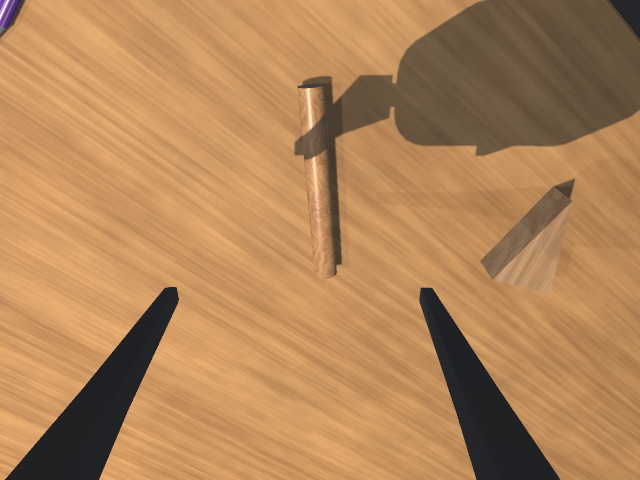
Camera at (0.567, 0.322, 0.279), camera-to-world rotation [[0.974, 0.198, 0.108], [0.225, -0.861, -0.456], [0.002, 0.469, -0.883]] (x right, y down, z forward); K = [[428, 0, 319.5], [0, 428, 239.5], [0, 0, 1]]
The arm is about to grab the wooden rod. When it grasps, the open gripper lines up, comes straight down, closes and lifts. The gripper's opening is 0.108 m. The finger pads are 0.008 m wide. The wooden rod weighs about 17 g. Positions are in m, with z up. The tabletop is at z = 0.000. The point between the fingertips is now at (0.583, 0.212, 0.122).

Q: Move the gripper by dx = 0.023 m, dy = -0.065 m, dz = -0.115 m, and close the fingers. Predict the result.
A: The fingers miss it, and close on air.
